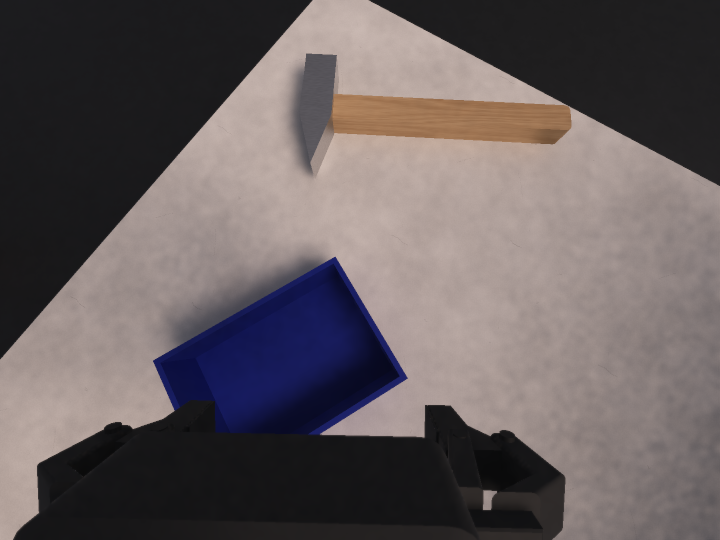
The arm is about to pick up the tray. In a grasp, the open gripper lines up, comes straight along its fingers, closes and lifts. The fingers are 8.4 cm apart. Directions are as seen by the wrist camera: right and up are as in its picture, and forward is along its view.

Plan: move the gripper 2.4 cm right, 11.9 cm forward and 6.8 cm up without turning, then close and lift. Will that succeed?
No

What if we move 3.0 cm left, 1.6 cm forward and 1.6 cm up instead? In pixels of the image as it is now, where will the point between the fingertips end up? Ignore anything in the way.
(258, 366)

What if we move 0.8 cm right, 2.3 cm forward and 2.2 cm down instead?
(342, 442)

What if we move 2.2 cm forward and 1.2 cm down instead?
(325, 421)

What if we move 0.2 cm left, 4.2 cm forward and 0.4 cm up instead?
(326, 373)

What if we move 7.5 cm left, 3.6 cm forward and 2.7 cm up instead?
(182, 332)

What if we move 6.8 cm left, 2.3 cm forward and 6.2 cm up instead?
(182, 265)

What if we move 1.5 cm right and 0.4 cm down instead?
(357, 427)

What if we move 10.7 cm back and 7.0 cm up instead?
(88, 96)
